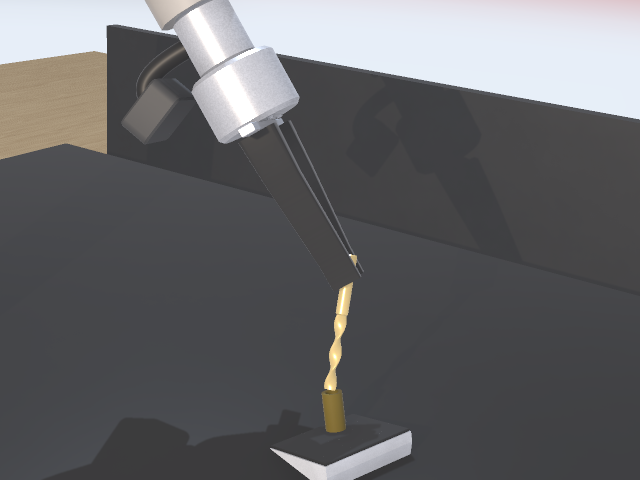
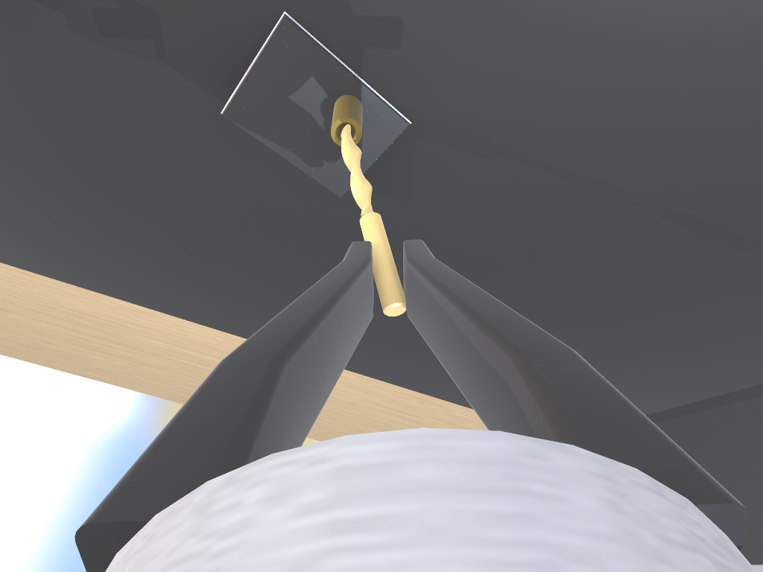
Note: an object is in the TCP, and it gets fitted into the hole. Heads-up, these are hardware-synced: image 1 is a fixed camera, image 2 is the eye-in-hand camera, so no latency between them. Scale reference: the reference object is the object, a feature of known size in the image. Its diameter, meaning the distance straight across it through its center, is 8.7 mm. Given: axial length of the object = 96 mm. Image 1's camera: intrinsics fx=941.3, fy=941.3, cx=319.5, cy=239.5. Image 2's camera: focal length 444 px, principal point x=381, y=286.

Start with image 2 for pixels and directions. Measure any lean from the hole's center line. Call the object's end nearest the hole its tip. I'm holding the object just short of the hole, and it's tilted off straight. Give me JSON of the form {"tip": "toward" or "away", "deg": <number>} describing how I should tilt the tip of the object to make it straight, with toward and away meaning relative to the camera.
{"tip": "away", "deg": 12}
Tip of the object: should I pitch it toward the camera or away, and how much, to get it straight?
Away, 12°
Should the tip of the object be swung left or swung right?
It should be swung right.
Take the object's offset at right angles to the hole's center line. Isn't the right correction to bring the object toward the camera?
No
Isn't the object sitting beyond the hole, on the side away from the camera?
No
